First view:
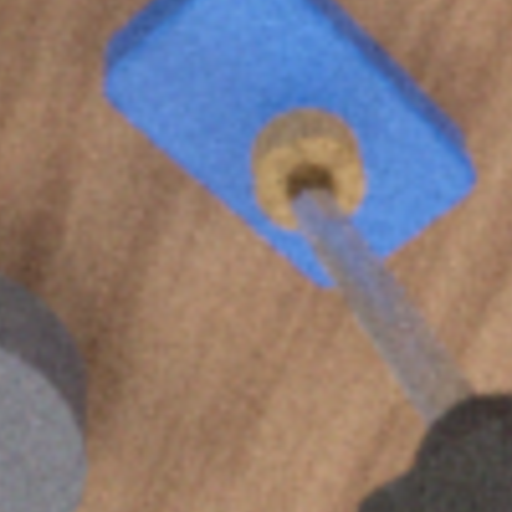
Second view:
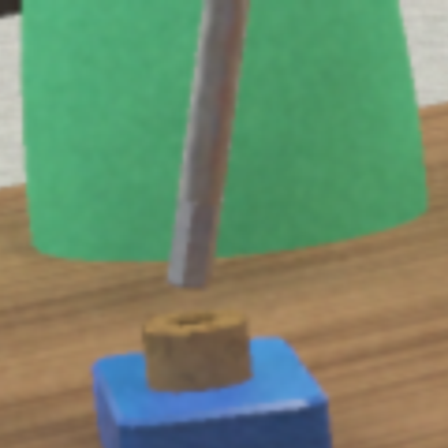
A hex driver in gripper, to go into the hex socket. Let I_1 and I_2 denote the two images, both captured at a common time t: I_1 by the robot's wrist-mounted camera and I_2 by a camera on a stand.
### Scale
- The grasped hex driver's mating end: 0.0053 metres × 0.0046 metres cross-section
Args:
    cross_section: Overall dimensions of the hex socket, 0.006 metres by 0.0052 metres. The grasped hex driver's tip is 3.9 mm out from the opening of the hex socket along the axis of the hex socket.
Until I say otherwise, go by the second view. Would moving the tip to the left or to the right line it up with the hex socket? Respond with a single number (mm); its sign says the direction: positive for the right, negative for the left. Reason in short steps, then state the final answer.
Tip at (188, 286), hex socket at (193, 319)
Gap along the axis ≈ 3.9 mm
Pushed straight in, it lands at (191, 319)
Its miss has a component of 1.9 px to the left
Scale that way ≈ 8.56 px/mm
Offset = 1.9 / 8.56 = 0.2 mm
=> 0.2
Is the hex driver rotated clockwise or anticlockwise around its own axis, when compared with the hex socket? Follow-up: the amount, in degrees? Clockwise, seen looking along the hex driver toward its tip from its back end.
Unclear from this view: somewhere between 16° clockwise and 13° anticlockwise. I'd look again from closer, or from another side.
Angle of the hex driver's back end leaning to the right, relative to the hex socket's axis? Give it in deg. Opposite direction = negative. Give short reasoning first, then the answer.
Tip at (188, 286)
30 mm back along its center line: (223, 25)
If it were straight, that would be at (161, 25)
The difference has a component of 62.0 px to the right
At about 8.76 px/mm, that's 62.0 / 8.76 = 7.1 mm
Its back end leans asin(7.1 / 30) = 14° that way, so its tip points to the left
=> 14
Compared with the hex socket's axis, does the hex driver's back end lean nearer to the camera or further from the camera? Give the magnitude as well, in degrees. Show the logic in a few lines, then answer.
If it were straight, the hex driver would be seen about 80° from end-on
It's seen about 82° from end-on
Its back end leans 82 - 80 = 2° further from the camera, so its tip points nearer to the camera
=> further, 2°
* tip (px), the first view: (312, 207)
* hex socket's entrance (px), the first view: (310, 188)
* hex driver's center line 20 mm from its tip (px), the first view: (364, 282)
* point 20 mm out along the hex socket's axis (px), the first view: (327, 290)
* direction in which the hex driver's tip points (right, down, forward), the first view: [-0.25, -0.55, 0.79]
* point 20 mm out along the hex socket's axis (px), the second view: (176, 147)
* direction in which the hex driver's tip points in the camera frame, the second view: [-0.14, 0.95, 0.28]
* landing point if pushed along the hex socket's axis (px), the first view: (309, 189)
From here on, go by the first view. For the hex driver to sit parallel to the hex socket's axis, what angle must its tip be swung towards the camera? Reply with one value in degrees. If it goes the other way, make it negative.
8
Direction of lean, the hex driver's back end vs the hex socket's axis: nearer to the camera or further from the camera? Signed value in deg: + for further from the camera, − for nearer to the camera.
-8
